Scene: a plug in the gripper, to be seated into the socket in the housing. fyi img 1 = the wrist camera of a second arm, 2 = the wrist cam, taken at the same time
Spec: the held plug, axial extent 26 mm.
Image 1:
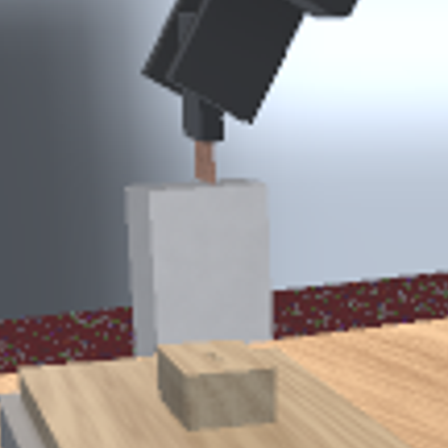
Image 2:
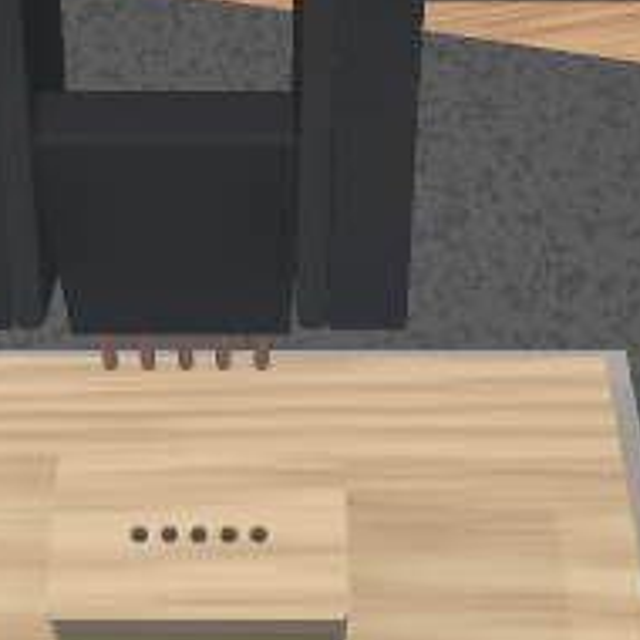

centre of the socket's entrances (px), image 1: (213, 356)
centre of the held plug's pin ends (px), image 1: (205, 180)
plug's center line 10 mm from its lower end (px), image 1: (202, 117)
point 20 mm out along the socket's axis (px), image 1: (208, 236)
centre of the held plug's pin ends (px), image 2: (186, 364)
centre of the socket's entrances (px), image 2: (199, 533)
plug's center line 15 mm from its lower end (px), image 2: (176, 236)
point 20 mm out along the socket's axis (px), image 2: (190, 425)
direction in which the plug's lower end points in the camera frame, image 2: [0.00, 0.57, 0.82]
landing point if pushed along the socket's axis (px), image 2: (199, 533)
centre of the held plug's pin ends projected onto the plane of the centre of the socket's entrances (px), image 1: (213, 356)

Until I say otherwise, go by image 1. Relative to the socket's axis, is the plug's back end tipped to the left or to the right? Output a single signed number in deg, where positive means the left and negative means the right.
0.3
